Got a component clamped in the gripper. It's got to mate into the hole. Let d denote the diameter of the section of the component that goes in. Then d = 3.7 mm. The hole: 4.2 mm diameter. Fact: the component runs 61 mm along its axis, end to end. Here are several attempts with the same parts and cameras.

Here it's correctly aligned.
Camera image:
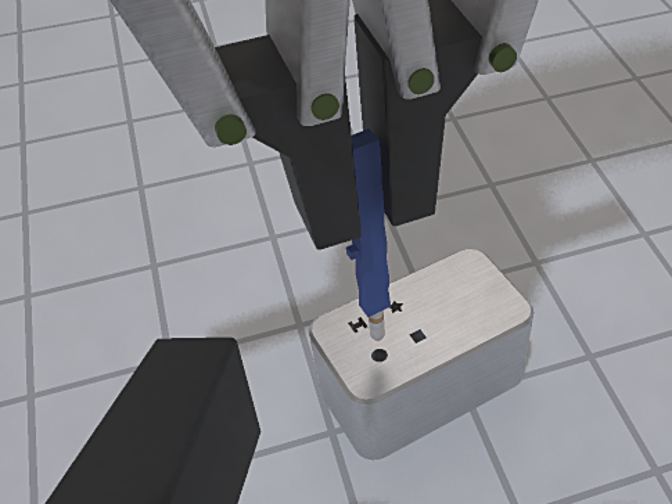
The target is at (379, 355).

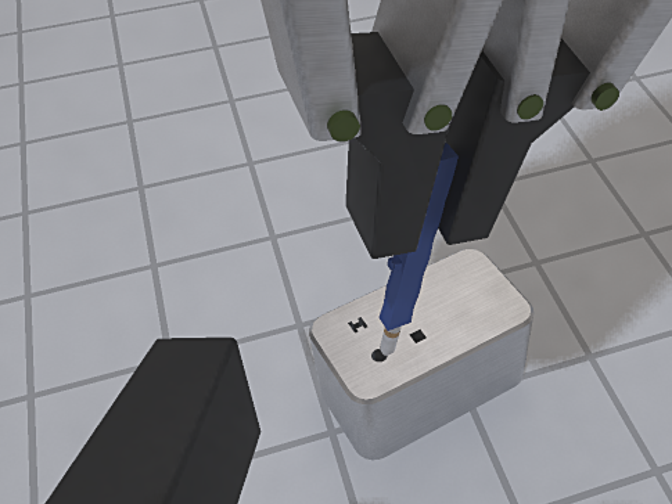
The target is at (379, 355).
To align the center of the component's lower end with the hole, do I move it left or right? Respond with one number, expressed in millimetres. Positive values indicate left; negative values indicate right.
1.7

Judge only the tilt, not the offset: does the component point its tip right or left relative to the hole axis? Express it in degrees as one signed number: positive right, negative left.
-11
